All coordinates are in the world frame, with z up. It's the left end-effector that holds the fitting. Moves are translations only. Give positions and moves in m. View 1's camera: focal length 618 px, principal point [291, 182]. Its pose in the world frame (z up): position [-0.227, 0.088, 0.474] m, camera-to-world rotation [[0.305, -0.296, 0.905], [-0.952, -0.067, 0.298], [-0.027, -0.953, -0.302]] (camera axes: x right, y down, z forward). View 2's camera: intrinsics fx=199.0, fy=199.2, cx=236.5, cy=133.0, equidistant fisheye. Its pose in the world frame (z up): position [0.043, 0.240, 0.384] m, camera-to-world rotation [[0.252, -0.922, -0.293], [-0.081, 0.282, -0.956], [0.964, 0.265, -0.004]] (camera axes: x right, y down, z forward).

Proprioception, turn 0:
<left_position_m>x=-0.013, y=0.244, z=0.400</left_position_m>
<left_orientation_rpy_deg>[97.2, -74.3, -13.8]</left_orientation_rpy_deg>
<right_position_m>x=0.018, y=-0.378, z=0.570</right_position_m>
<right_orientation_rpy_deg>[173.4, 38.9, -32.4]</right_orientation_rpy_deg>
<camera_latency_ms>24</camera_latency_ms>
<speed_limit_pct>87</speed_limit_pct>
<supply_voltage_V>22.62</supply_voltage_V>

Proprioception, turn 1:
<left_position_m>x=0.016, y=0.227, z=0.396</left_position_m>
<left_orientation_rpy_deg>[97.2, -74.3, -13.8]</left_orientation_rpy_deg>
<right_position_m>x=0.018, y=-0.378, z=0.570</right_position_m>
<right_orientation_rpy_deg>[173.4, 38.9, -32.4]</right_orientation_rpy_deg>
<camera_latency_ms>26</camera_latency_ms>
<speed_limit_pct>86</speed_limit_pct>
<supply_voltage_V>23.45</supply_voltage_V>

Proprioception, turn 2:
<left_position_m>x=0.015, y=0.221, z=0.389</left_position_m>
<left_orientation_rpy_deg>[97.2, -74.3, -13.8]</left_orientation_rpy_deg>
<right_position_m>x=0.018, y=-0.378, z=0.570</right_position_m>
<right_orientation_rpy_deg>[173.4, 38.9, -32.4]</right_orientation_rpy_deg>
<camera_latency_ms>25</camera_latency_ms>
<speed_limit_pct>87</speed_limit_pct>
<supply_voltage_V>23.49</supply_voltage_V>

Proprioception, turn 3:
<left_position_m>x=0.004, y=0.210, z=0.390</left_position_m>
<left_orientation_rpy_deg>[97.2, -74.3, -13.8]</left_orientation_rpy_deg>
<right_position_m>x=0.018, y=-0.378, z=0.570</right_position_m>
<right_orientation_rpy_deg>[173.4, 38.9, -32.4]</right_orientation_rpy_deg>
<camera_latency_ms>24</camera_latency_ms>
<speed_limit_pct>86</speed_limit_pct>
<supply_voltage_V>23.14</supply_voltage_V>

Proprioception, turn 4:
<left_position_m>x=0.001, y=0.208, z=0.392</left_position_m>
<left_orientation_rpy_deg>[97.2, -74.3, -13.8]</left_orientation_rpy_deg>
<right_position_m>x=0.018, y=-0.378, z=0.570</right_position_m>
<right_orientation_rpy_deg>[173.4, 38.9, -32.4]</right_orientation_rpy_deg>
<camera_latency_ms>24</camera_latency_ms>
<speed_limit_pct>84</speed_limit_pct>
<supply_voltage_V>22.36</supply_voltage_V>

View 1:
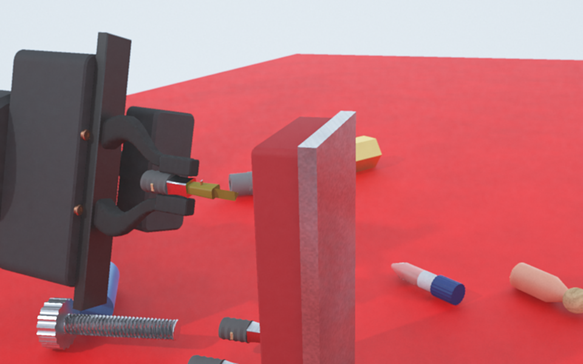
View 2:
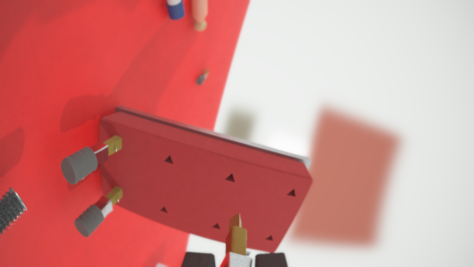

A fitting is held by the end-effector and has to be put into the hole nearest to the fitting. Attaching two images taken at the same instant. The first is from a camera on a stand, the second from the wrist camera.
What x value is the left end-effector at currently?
0.001

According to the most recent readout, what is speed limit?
84%
